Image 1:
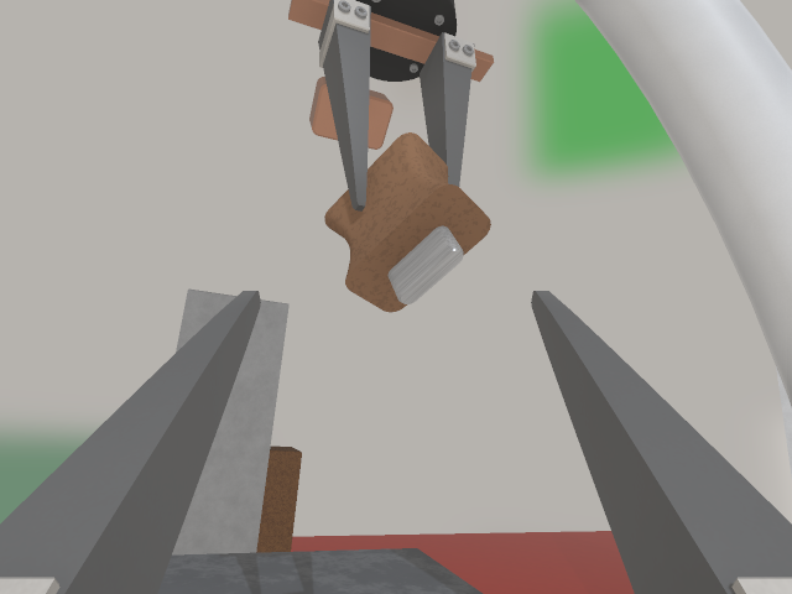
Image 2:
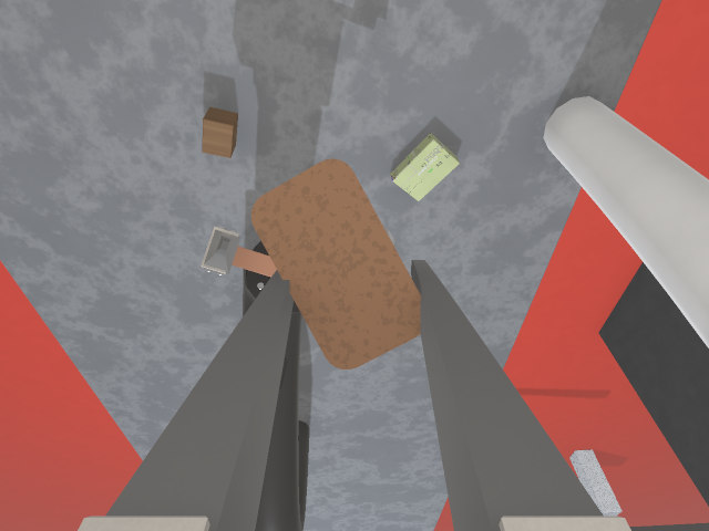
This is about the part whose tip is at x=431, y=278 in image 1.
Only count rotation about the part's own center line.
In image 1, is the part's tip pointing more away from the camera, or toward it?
Toward
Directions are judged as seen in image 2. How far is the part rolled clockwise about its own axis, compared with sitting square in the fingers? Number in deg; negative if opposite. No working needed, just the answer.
-29
